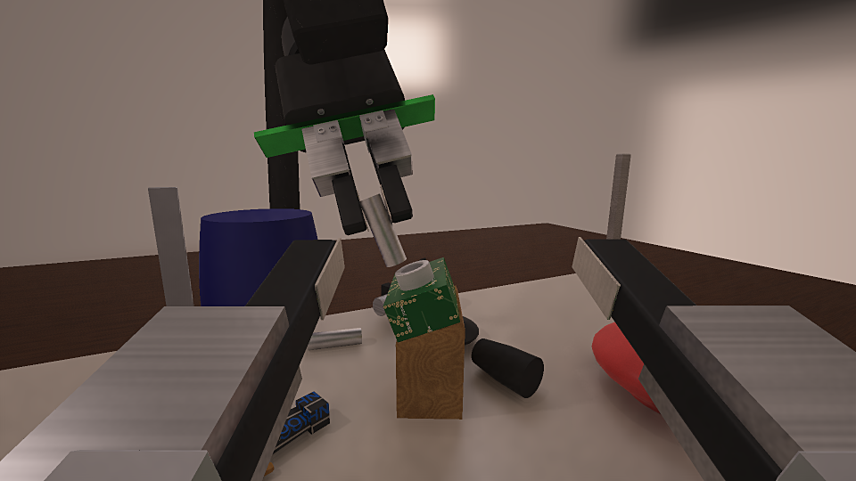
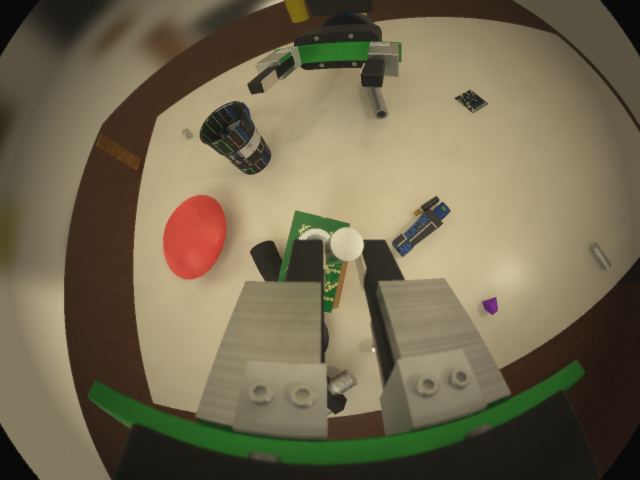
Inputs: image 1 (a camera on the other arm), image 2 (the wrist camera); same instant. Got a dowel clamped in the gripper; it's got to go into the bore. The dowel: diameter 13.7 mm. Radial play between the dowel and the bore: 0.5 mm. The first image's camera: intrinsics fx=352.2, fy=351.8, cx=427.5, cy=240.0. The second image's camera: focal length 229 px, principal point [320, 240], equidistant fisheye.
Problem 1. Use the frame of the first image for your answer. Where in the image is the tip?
[396, 262]

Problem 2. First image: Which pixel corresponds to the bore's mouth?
[411, 267]

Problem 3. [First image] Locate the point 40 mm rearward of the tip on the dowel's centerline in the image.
[371, 203]

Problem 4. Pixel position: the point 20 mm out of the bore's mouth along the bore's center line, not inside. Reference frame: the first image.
[400, 237]

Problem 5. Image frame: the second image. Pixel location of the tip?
[329, 253]

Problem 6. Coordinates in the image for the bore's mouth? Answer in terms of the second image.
[316, 246]

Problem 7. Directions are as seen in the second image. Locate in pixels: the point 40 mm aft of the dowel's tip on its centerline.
[345, 245]

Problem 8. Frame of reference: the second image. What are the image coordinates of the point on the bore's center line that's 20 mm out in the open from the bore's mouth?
[319, 240]

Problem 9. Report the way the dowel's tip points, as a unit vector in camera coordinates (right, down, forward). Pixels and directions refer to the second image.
[-0.12, 0.14, 0.98]

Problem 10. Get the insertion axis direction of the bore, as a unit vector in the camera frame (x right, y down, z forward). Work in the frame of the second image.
[-0.10, 0.17, 0.98]

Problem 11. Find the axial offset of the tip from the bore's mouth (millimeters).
5.3 mm

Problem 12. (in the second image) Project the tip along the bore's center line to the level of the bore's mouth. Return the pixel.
[328, 254]

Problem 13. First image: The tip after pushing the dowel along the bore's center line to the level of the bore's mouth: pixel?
[399, 270]

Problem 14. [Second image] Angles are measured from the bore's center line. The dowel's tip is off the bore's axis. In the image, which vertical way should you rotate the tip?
Down

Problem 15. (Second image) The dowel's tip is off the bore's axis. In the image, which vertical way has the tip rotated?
Up

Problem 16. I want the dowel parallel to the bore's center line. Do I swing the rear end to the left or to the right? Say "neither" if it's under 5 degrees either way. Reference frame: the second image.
neither

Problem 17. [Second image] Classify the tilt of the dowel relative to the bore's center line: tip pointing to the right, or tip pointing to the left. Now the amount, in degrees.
Left, 1 degree

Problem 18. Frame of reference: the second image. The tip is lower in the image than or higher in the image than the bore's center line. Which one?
Lower

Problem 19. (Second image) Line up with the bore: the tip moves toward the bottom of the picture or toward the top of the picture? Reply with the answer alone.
Up

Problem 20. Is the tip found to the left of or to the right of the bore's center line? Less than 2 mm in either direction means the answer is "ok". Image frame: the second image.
Right
